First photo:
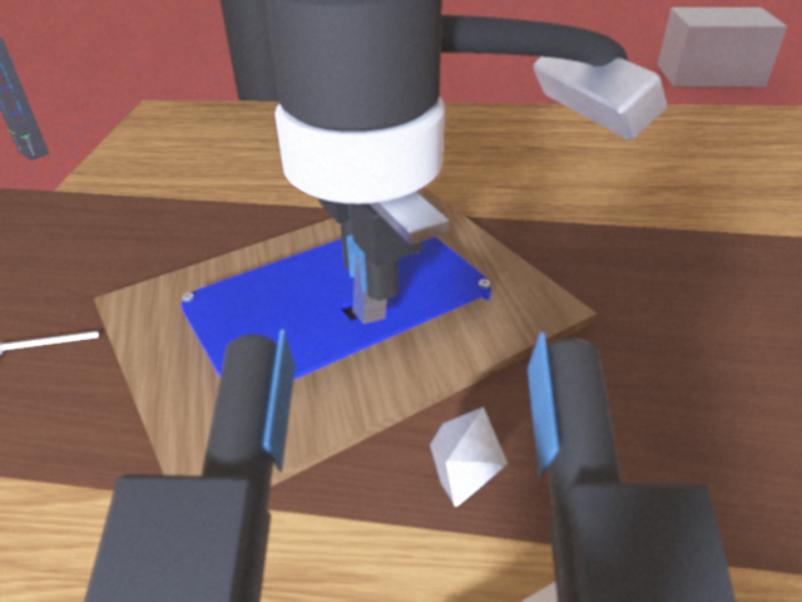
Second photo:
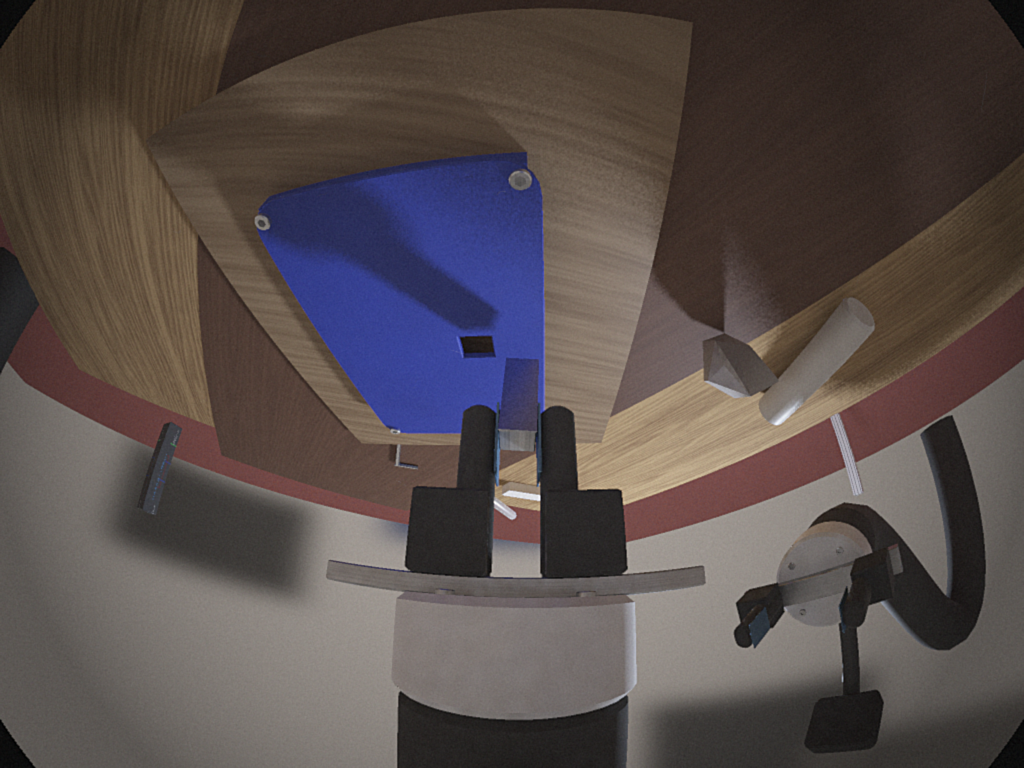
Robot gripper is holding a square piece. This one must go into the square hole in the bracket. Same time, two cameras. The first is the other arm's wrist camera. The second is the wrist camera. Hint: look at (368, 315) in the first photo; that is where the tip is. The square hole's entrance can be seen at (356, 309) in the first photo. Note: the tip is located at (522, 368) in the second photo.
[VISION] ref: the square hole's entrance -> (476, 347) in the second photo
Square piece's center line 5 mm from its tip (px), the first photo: (369, 307)
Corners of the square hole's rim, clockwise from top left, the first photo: (339, 307), (360, 298), (372, 311), (351, 320)
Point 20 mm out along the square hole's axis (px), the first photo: (353, 279)
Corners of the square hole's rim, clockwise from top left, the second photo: (457, 337), (491, 335), (495, 356), (463, 357)
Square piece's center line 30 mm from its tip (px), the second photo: (517, 436)
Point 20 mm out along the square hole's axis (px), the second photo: (472, 391)
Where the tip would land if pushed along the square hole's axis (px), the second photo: (522, 349)
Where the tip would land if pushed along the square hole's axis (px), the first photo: (369, 329)
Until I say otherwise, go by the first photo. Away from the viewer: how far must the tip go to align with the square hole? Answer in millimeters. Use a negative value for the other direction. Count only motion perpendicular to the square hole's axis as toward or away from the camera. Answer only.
16.5
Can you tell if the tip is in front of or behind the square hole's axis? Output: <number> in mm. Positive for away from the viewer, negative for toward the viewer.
-16.5
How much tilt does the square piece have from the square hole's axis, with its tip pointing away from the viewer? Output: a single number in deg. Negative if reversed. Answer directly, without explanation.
-6
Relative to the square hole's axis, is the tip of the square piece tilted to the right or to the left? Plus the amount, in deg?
Left, 6°
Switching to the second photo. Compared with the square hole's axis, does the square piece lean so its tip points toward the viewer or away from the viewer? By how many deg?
Away, 8°
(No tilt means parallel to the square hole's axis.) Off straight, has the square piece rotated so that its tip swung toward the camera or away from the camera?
Away from the camera
